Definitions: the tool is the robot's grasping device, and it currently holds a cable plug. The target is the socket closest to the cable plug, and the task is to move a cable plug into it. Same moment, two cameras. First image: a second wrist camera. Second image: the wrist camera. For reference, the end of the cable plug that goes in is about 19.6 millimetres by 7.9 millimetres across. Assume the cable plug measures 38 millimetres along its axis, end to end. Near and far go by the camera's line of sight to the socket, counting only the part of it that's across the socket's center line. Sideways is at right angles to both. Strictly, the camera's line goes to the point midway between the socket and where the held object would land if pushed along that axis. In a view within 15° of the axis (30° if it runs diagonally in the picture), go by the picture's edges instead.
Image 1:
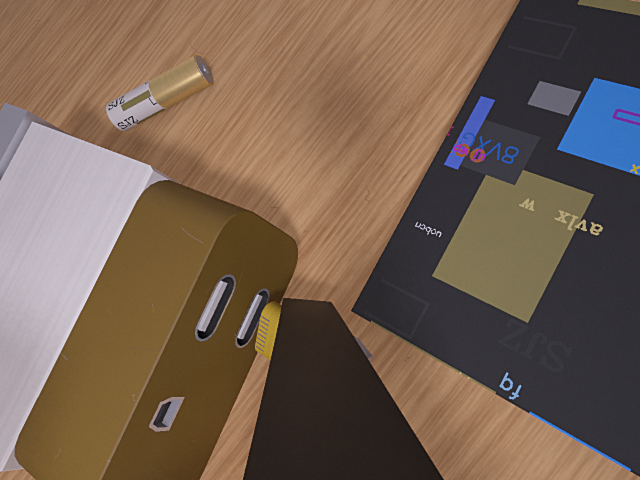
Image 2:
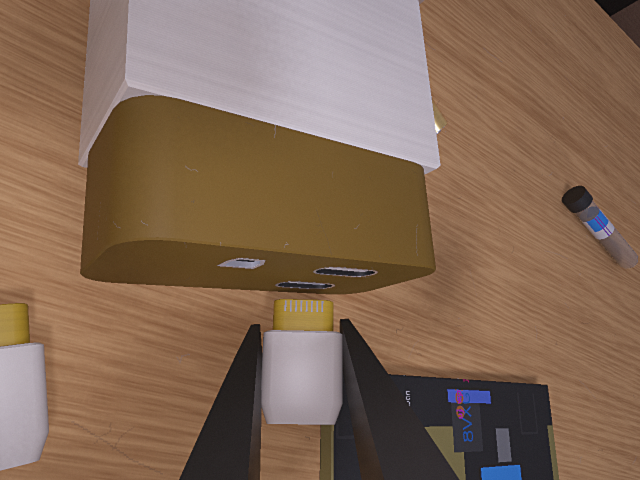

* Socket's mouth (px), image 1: (252, 318)
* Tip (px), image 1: (265, 326)
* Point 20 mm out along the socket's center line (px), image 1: (301, 342)
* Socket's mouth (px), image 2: (305, 285)
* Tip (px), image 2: (303, 301)
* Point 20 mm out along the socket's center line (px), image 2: (308, 347)
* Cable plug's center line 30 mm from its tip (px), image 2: (301, 397)
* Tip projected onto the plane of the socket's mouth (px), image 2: (303, 285)
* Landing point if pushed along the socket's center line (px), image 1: (253, 319)

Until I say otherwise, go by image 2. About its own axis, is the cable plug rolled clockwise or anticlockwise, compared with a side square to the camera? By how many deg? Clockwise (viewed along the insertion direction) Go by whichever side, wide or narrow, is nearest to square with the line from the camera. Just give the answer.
Clockwise, 1.0°

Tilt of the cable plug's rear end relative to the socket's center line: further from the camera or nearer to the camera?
Nearer

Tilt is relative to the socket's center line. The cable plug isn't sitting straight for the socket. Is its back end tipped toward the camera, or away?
Toward

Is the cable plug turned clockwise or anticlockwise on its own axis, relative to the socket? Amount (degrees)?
Anticlockwise, 31.8°
